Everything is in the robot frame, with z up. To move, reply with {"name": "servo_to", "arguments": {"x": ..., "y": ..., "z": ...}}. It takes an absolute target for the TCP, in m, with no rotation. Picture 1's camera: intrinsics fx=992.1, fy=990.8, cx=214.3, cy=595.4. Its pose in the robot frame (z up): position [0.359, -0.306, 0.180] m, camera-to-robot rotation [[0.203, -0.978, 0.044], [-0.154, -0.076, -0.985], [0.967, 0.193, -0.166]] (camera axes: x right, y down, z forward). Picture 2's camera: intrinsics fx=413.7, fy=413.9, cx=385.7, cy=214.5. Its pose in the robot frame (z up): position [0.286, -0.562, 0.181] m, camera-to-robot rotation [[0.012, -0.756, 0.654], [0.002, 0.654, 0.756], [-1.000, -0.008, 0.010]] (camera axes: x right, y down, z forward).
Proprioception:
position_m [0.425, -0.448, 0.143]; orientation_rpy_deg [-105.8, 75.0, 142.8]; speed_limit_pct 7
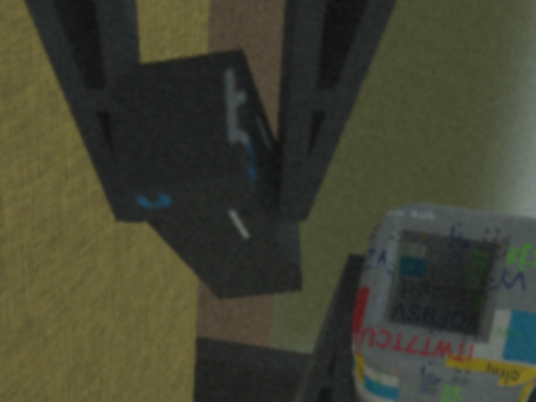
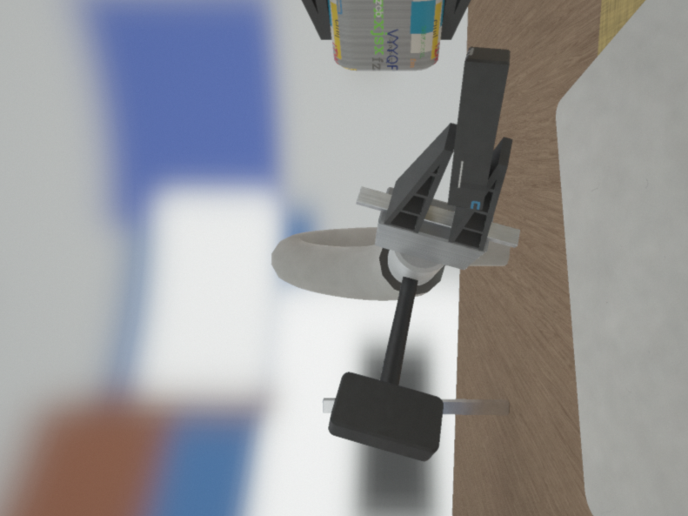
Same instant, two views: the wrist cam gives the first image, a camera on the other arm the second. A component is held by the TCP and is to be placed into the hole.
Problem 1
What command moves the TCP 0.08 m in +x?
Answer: {"name": "servo_to", "arguments": {"x": 0.505, "y": -0.448, "z": 0.143}}
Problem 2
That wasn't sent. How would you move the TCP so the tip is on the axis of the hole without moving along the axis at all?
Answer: {"name": "servo_to", "arguments": {"x": 0.426, "y": -0.448, "z": 0.177}}
